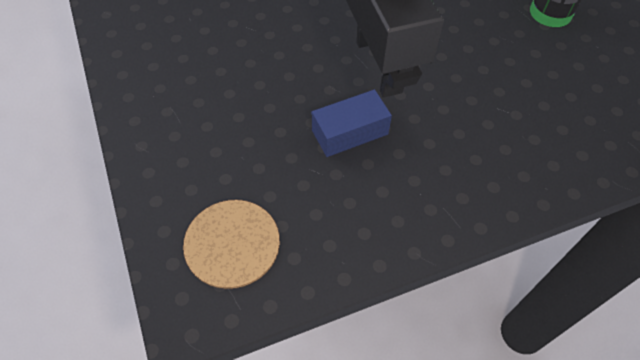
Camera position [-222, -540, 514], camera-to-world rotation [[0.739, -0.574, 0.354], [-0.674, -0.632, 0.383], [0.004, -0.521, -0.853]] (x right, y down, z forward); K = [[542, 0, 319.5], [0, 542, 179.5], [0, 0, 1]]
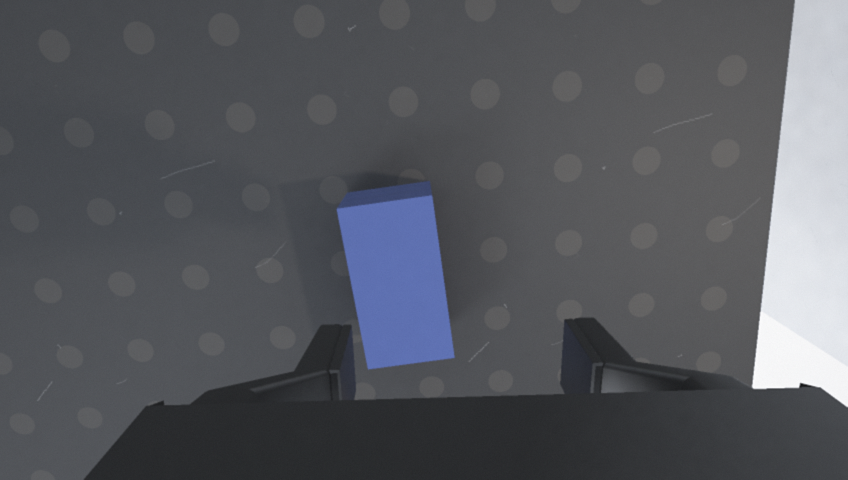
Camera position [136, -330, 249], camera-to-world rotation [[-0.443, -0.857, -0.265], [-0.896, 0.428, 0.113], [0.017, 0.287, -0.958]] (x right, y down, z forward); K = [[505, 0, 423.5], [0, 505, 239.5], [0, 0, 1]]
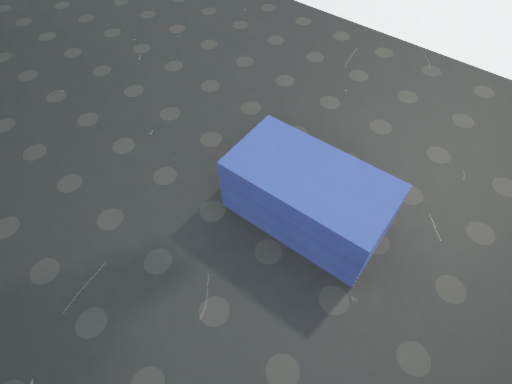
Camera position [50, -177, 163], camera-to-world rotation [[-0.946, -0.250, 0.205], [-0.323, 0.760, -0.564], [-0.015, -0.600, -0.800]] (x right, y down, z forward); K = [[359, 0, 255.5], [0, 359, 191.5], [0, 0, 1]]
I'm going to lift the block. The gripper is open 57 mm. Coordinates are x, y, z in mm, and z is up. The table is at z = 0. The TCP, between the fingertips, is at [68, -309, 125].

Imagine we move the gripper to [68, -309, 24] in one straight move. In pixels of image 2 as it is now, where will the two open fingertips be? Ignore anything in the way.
[379, 246] and [501, 243]

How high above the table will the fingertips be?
24 mm

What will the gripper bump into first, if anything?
The block

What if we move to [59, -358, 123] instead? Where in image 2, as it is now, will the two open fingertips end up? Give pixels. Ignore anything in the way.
[530, 306] and [738, 301]

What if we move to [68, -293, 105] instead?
[317, 344] and [497, 339]

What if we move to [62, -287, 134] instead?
[287, 426] and [501, 420]
